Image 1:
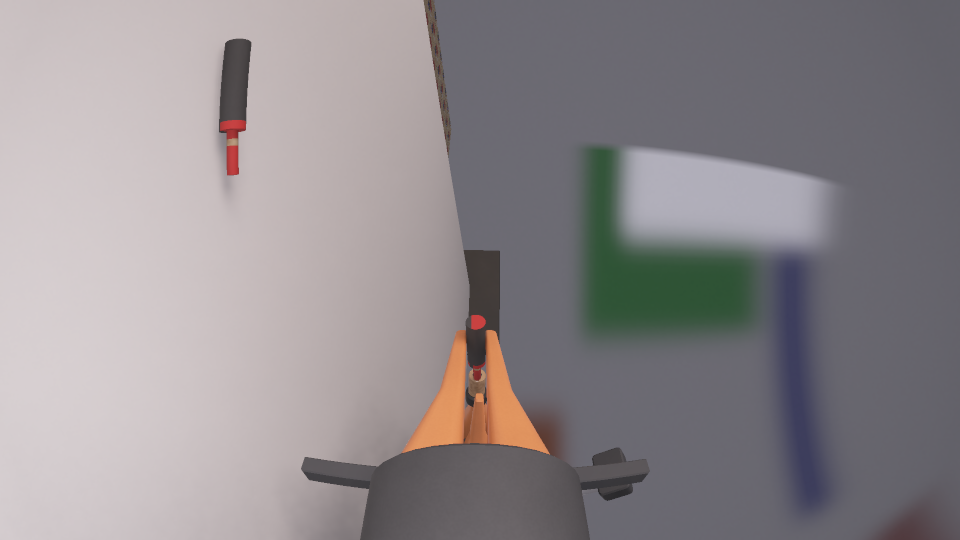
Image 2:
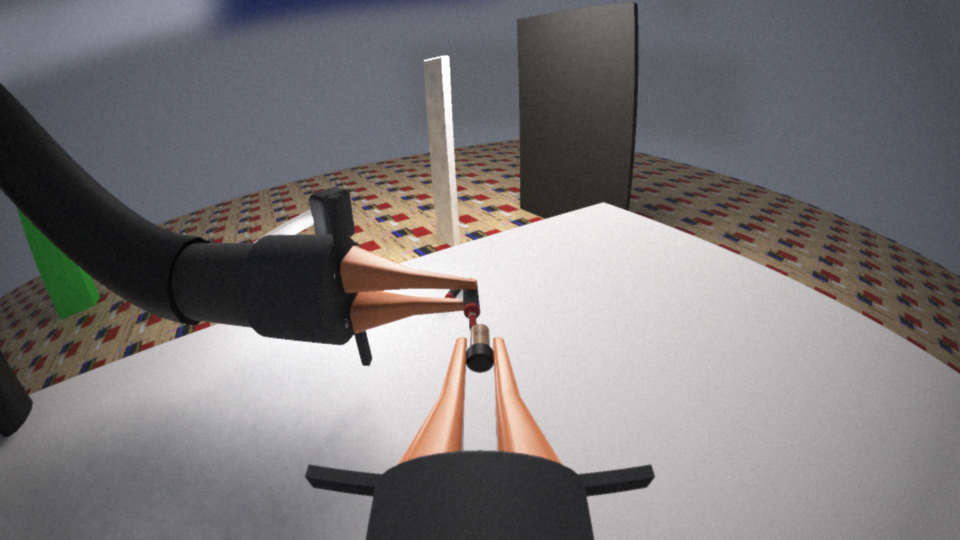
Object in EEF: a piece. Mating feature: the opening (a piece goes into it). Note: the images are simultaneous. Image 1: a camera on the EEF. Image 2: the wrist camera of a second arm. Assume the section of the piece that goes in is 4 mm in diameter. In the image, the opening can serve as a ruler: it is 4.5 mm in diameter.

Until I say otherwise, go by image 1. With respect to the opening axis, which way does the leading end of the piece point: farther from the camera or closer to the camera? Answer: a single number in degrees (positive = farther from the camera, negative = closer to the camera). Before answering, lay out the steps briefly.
Leading end at x=477, y=377
30 mm back along its center line: x=476, y=340
If it were straight, that would be at x=478, y=338
The difference has a component of 2.7 px closer to the camera
At about 1.51 px/mm, that's 2.7 / 1.51 = 1.8 mm
Its rear end leans asin(1.8 / 30) = 3° that way, so its leading end points farther from the camera
So: 3
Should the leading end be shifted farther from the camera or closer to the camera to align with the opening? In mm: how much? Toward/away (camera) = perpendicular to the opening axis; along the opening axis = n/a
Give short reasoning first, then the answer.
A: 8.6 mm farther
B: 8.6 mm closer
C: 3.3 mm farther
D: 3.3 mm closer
Image 1: leading end at x=477, y=377, opening at x=477, y=374
Image 2: leading end at x=473, y=328, opening at x=479, y=330
Let g be the gap along the axis, d the offset away from image 1's camera, and s the offset to the right in image 1
s ≈ 0.1 mm
In image 1 it looks -1.6 mm out along the axis: 0.63 g + 0.78 d = -1.6
In image 2 it looks -3.3 mm across the axis (right is positive): 1.0 d - 0.02 s = -3.3
Solving: g = 1.5 mm, d = -3.3 mm
So: C
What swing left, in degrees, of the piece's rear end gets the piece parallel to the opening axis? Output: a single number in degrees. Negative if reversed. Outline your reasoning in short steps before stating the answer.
Leading end at x=477, y=377
30 mm back along its center line: x=476, y=340
If it were straight, that would be at x=478, y=338
The difference has a component of 2.4 px left
At about 2.13 px/mm, that's 2.4 / 2.13 = 1.1 mm
Its rear end leans asin(1.1 / 30) = 2° that way, so its leading end points right
So: -2
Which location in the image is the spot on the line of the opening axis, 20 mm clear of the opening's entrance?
x=478, y=349
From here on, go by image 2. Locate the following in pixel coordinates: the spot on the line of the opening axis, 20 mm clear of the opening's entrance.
x=479, y=306
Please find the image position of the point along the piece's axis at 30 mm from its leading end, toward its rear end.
x=470, y=296
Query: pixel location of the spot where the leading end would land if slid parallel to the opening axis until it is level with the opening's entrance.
x=473, y=330
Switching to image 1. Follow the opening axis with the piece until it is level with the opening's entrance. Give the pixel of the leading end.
x=477, y=379
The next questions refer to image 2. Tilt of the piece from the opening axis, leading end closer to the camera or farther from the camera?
closer
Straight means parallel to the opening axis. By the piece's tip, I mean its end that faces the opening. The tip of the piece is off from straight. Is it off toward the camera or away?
toward
